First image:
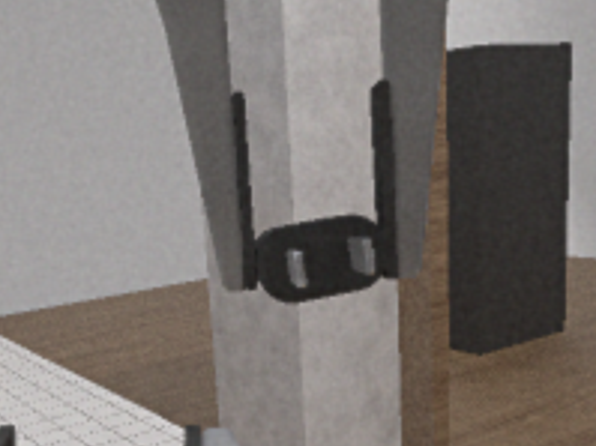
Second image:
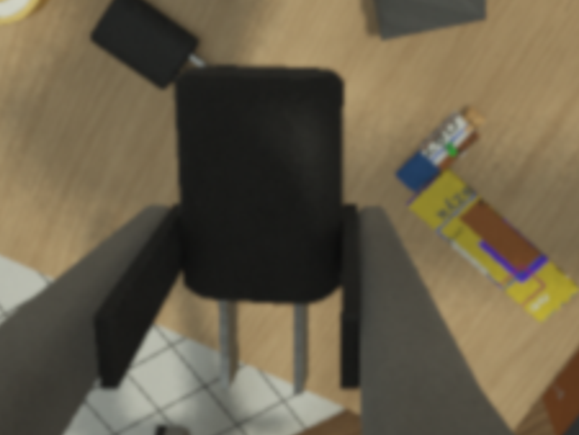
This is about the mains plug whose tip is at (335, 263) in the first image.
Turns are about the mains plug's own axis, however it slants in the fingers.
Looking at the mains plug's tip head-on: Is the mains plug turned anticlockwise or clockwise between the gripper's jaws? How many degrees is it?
anticlockwise, 7°
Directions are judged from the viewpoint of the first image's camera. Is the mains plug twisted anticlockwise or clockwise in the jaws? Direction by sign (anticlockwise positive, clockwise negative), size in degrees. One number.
7
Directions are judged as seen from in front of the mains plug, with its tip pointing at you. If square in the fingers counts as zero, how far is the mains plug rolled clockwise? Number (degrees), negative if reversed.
-7
